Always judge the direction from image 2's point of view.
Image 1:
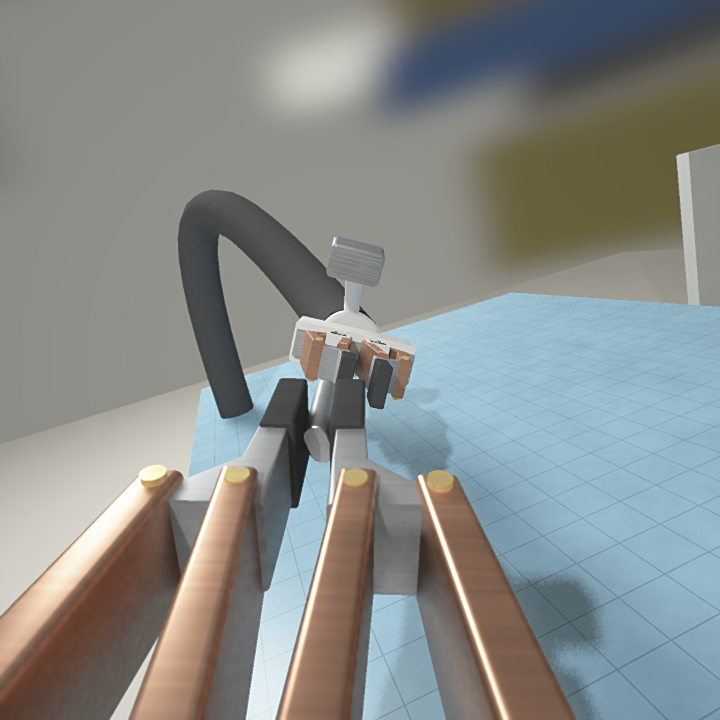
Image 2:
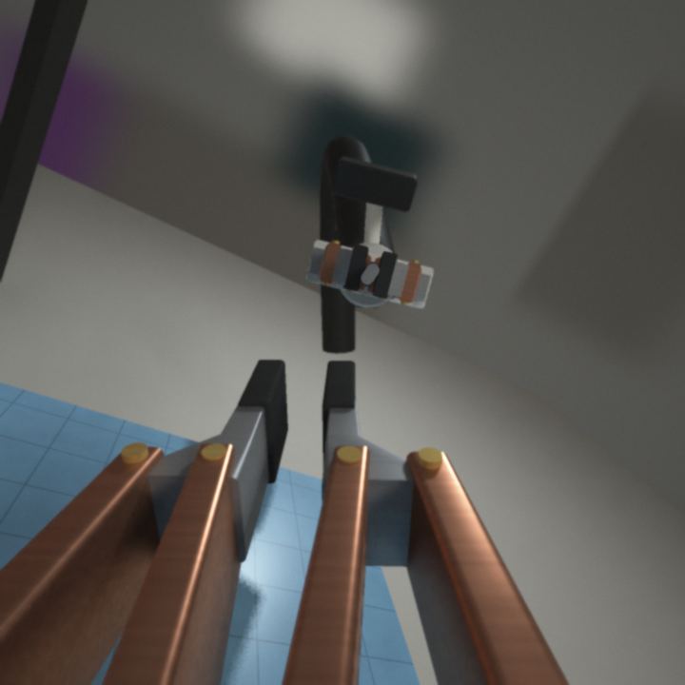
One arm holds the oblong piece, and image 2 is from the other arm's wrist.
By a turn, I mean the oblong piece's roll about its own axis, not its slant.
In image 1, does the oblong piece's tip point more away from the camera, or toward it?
Away
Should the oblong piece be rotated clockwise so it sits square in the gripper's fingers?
No
